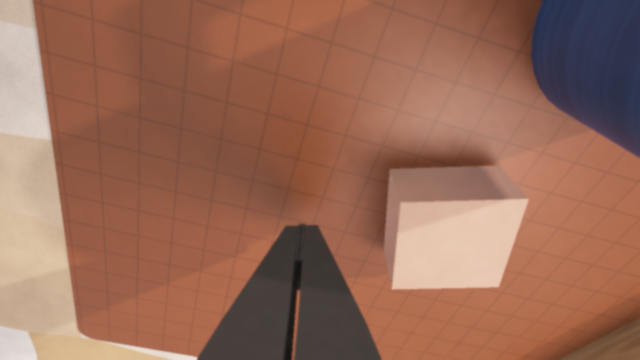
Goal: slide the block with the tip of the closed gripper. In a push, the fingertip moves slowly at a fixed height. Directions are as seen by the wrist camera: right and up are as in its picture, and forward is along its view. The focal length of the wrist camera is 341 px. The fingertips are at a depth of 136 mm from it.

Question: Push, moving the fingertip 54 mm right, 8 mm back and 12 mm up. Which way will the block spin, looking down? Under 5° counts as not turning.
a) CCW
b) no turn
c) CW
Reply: c

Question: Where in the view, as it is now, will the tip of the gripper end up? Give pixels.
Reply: (446, 209)

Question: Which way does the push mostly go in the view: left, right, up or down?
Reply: right

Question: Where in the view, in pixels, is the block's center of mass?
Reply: (444, 228)

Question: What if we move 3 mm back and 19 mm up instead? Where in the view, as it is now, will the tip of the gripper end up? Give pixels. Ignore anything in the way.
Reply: (302, 190)
